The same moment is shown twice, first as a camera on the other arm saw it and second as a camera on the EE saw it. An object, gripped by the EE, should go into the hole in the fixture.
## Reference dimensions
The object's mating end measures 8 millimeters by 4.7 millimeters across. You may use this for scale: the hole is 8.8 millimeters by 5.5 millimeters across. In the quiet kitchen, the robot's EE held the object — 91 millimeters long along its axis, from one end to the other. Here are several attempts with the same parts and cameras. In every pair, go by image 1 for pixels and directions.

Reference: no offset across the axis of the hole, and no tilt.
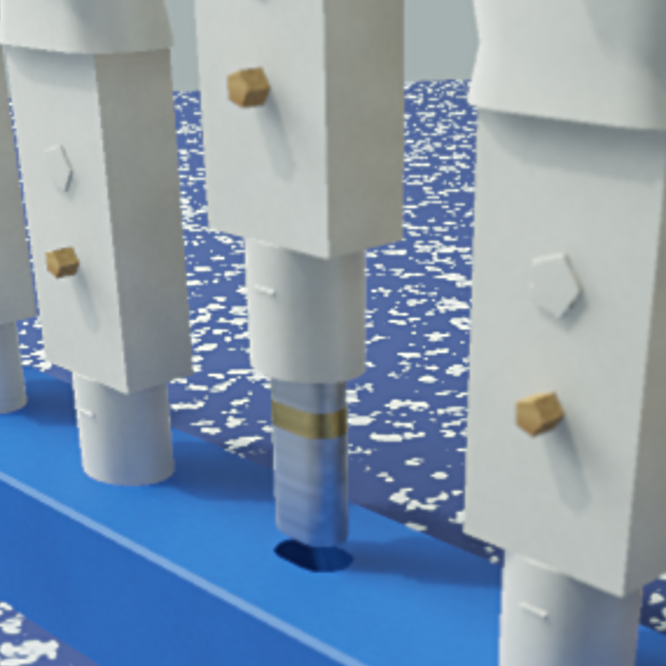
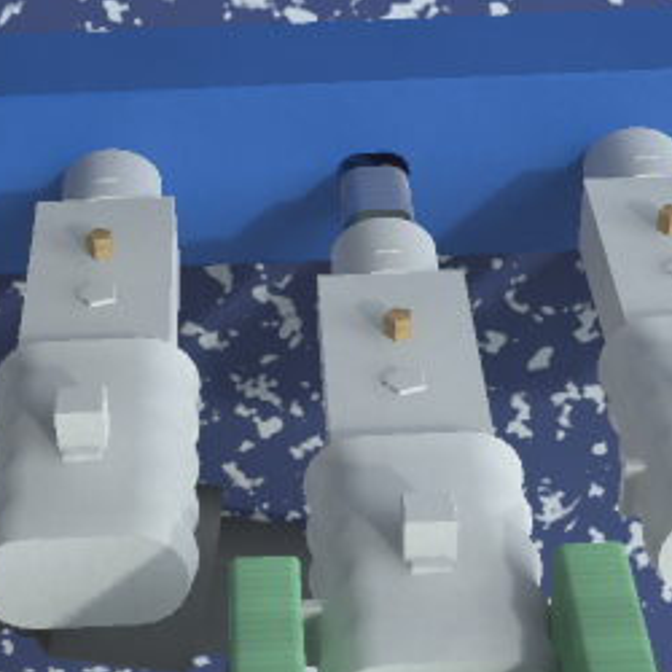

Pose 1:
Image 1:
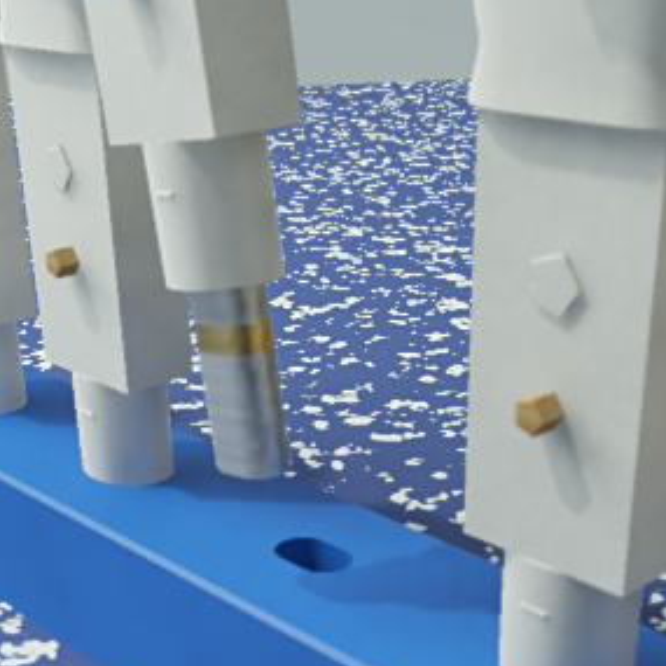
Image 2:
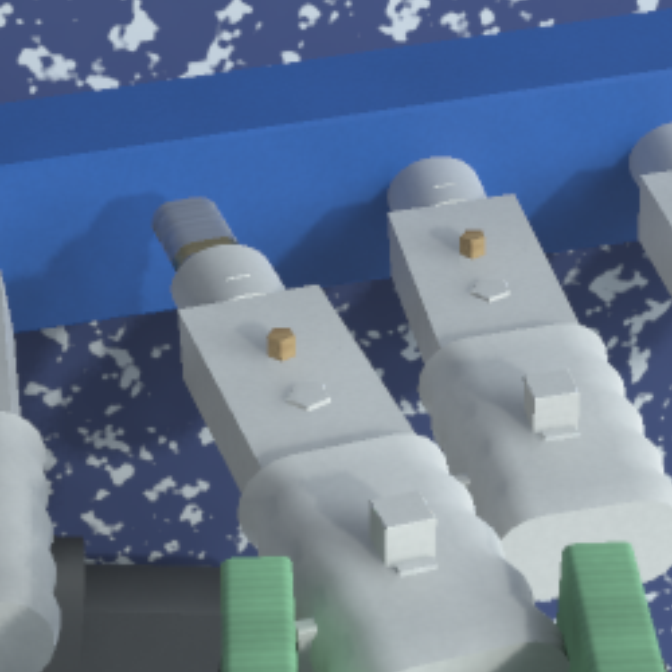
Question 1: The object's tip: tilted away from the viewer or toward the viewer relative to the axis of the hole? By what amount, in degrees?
Toward, 7°
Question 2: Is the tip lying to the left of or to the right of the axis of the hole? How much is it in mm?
Left, 5.1 mm
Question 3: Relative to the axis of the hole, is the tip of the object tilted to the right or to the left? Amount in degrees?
Right, 6°
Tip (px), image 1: [254, 468]
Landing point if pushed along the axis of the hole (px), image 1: [260, 582]
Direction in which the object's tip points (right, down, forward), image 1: [0.12, 0.91, 0.40]

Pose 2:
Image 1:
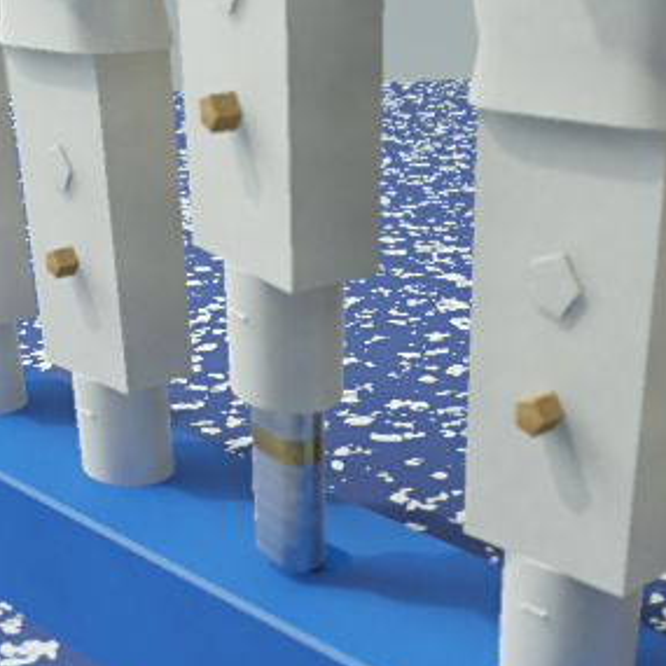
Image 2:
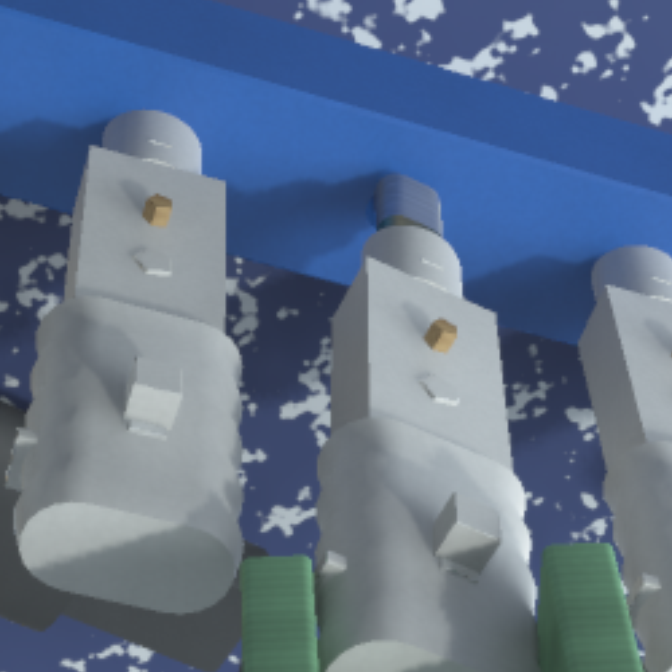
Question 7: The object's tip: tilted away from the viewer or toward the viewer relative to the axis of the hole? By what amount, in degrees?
Away, 4°
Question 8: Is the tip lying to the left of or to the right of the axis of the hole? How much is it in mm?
Left, 2.1 mm
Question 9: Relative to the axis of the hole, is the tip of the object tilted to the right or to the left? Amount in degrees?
Left, 1°
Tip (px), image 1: [290, 552]
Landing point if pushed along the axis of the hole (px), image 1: [291, 566]
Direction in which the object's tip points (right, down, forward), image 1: [0.00, 0.83, 0.56]

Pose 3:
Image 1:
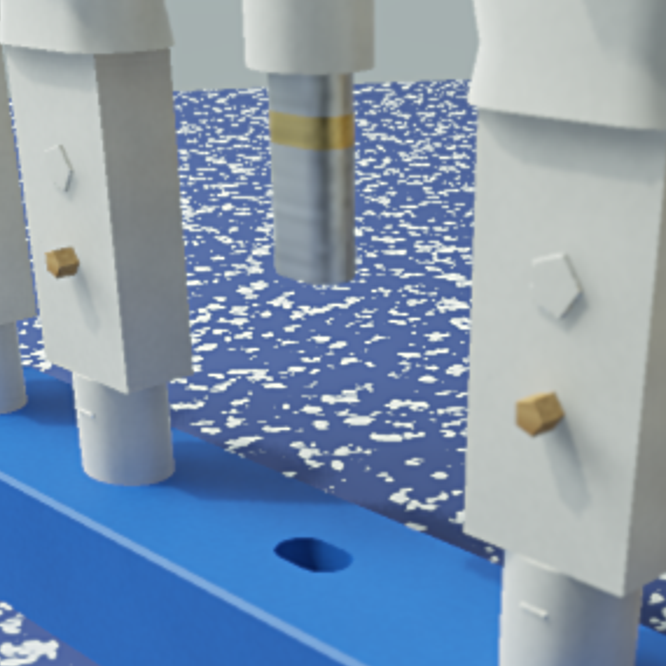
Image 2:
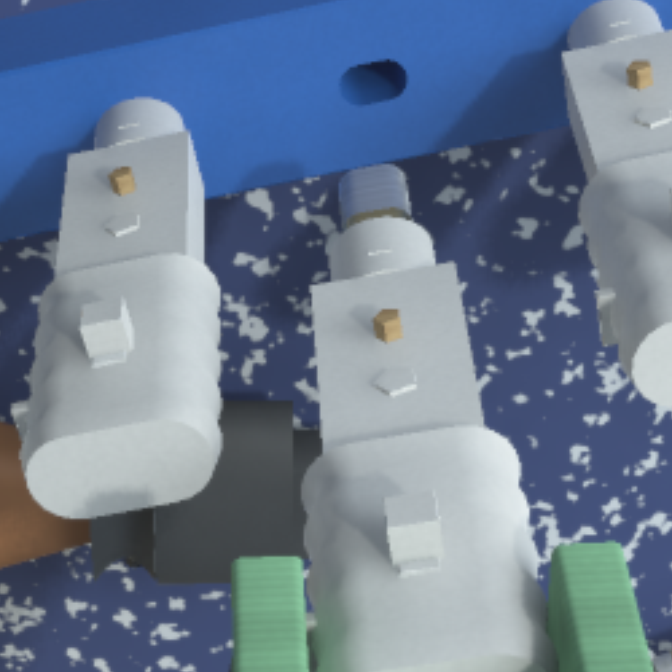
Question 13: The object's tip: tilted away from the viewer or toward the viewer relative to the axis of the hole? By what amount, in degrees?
0°
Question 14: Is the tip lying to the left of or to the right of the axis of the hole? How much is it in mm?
Right, 0.9 mm
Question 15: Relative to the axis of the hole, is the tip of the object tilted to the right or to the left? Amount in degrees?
0°
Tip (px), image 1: [315, 274]
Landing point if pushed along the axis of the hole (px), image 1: [322, 561]
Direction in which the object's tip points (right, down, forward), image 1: [0.02, 0.86, 0.50]
